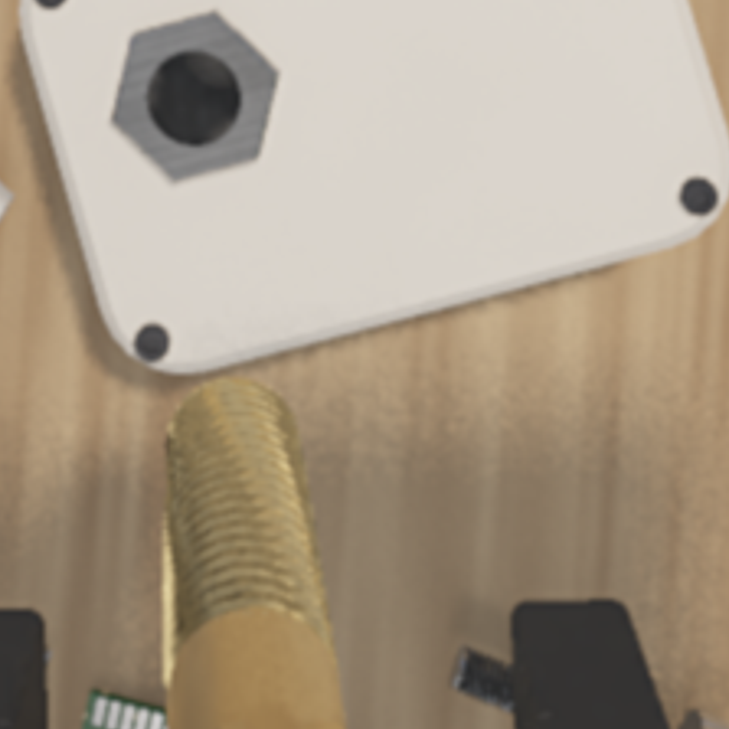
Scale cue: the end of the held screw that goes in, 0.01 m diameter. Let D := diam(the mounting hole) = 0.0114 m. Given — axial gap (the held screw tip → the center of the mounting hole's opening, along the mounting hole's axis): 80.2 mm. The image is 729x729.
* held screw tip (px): (232, 439)
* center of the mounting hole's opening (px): (193, 98)
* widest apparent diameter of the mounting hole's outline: 97 px
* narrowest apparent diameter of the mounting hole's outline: 94 px
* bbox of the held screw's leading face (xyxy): [167, 375, 297, 503]
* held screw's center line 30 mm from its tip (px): (253, 692)
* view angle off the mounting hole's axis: 13°
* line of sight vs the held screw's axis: 26°
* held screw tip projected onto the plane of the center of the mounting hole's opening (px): (300, 173)
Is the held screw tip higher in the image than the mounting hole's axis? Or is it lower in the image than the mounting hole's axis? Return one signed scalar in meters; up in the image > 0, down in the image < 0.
-0.0086
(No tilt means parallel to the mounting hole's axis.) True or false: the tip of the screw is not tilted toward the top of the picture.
False
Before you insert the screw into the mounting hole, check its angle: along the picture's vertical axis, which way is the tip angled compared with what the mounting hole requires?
Up
